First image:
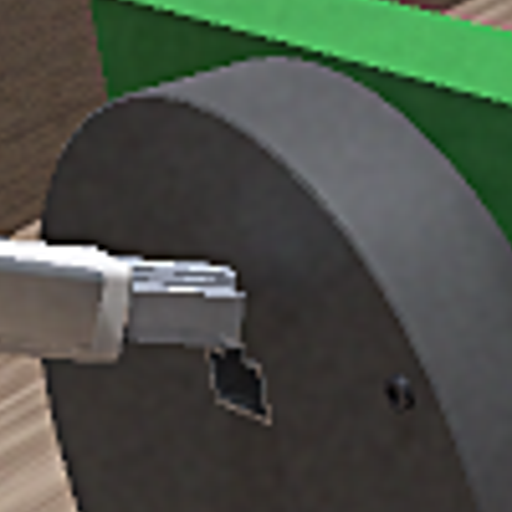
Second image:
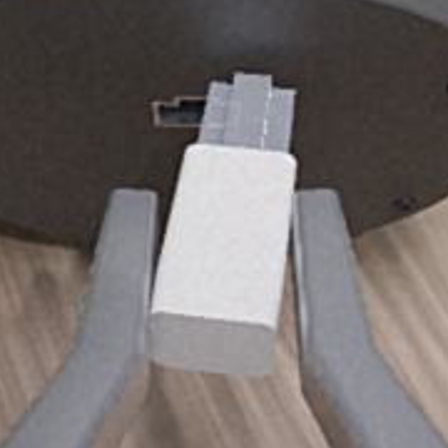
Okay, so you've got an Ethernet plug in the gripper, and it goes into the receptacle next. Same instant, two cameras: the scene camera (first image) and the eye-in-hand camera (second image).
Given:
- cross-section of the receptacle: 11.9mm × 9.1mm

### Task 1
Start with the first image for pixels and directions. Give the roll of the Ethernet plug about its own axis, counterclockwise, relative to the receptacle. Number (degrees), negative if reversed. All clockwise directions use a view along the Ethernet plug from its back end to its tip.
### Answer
+1

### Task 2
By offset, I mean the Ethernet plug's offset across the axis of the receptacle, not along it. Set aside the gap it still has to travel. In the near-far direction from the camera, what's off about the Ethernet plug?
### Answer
It's too near the camera.

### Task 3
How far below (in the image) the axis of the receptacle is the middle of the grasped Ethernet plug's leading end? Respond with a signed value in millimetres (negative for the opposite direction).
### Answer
-9

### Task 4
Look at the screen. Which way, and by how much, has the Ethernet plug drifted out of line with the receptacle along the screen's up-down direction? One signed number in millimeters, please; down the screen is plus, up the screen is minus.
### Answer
-9 mm

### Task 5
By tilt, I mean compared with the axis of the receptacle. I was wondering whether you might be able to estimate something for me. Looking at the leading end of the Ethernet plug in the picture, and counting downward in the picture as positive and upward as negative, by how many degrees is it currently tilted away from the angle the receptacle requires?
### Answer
+22°
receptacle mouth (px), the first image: (238, 384)
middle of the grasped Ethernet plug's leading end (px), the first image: (223, 312)
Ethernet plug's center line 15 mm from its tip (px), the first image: (108, 304)
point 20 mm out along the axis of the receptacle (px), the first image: (98, 434)
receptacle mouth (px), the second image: (197, 115)
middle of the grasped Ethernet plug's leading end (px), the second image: (252, 102)
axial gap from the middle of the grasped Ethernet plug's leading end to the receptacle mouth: 4 mm
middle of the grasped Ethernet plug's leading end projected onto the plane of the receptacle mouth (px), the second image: (251, 75)
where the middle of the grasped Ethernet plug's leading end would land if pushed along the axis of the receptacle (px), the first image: (254, 301)

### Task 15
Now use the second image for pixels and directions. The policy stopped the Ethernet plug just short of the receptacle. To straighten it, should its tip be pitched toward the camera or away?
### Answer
Its tip should be pitched toward the camera.

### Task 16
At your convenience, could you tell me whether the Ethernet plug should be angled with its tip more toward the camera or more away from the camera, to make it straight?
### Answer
Toward
